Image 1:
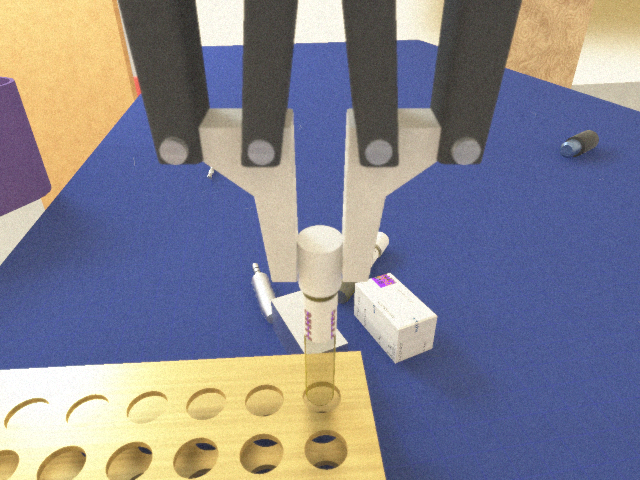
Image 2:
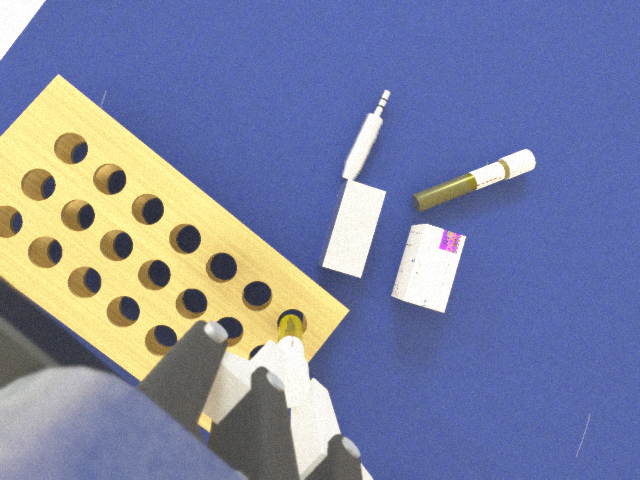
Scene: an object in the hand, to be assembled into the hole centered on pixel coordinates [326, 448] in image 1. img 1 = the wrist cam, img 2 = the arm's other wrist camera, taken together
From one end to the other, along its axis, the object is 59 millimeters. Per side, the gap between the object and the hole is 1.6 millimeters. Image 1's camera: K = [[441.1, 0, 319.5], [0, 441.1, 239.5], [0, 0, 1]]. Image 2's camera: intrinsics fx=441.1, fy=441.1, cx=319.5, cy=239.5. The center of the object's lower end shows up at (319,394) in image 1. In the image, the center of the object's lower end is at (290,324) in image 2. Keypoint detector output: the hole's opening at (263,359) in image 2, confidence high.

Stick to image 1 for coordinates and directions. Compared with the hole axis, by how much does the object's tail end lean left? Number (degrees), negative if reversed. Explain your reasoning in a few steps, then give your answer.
Tip at (319,394)
50 mm back along its center line: (319,268)
If it were straight, that would be at (318,254)
The difference has a component of 1.9 px right
At about 4.21 px/mm, that's 1.9 / 4.21 = 0.5 mm
Its tail end leans asin(0.5 / 50) = 1° that way, so its tip points left
Final answer: -1

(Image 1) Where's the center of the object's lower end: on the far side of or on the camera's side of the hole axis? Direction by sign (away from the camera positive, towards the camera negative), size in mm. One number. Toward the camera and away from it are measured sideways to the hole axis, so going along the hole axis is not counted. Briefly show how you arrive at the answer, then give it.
Image 1: tip at (319,394), hole at (326,448)
Image 2: tip at (290,324), hole at (263,359)
Let g be the gap along the axis, d the offset away from image 1's camera, and s the offset to the right in image 1
s ≈ -1.6 mm
In image 1 it looks 14.8 mm out along the axis: 0.56 g + 0.83 d + 0.01 s = 14.8
In image 2 it looks -12.4 mm out along the axis: 0.25 g - 0.69 d + 0.68 s = -12.4
Solving: g = 1.4 mm, d = 16.9 mm
Final answer: 16.9
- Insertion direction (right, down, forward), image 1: [0.01, 0.86, 0.51]
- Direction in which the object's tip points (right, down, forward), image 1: [0.00, 0.80, 0.60]
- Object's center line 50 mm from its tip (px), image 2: (290,374)
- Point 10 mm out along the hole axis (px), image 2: (263,367)
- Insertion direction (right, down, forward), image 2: [-0.13, 0.01, 0.99]
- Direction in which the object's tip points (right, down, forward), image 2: [-0.06, -0.08, 0.99]
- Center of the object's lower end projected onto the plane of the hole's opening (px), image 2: (290,324)
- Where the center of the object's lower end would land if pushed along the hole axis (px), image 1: (320,397)
